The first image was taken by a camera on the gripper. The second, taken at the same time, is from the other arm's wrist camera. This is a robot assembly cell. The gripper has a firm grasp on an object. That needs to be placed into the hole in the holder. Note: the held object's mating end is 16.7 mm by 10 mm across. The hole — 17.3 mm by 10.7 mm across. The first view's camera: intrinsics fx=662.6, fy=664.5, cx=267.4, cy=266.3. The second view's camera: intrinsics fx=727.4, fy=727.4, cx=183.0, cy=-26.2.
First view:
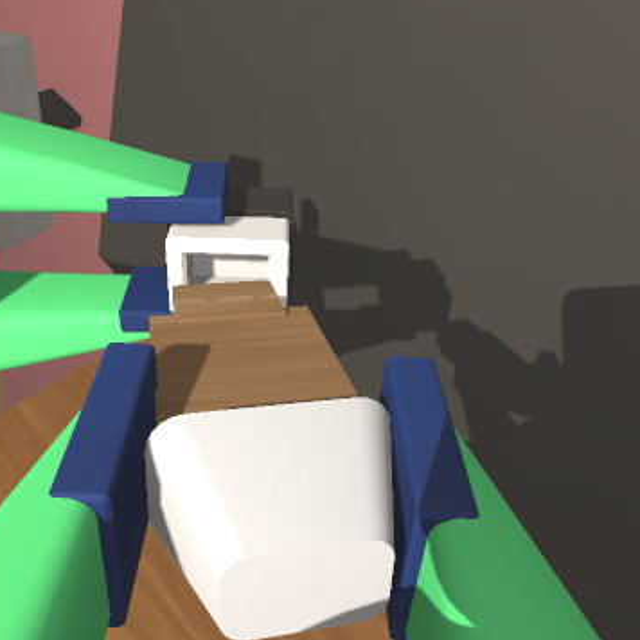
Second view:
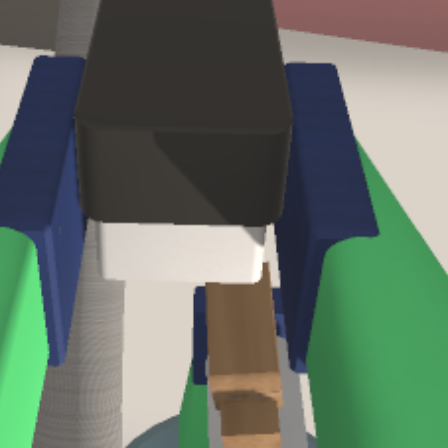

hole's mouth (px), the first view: (227, 279)
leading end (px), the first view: (221, 307)
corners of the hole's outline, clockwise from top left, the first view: (185, 255), (268, 258), (267, 301), (187, 298)
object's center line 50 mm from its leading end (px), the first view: (284, 515)
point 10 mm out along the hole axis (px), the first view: (223, 305)
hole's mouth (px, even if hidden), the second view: (181, 199)
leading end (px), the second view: (240, 315)
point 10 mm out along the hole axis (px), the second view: (180, 253)
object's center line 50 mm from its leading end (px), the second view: (257, 428)
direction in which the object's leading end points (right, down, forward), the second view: [-0.12, -0.74, -0.66]
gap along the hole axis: 24.1 mm
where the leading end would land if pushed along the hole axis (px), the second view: (250, 195)
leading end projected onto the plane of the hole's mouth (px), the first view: (232, 241)
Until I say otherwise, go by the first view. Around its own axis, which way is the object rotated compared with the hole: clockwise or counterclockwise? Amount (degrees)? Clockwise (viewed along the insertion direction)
clockwise, 1°
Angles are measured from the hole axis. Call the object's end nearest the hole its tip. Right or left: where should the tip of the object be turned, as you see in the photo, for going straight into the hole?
right
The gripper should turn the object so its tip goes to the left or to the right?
So the tip goes to the right.
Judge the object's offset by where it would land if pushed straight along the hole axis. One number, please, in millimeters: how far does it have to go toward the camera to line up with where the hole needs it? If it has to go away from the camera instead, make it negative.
-9.1 mm
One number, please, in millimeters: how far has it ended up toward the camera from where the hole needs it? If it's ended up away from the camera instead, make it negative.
+9.1 mm
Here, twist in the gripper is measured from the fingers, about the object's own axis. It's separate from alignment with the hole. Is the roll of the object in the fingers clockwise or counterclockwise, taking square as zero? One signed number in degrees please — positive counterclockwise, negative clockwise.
1
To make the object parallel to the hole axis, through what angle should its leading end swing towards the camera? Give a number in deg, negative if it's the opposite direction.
10
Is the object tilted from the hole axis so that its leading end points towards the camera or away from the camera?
away
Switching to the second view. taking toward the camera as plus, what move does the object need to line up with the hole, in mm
+1.7 mm
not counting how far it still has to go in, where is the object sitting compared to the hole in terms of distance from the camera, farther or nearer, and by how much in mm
farther, 1.7 mm
